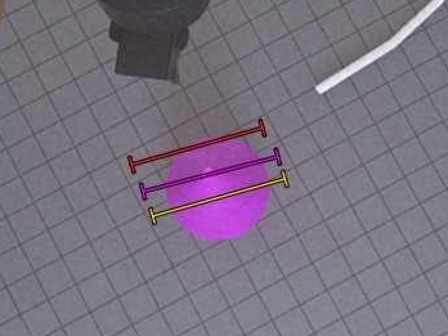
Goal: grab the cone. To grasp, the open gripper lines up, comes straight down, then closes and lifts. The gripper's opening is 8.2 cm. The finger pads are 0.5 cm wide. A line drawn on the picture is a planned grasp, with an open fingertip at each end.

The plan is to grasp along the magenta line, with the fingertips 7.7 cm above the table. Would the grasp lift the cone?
Yes
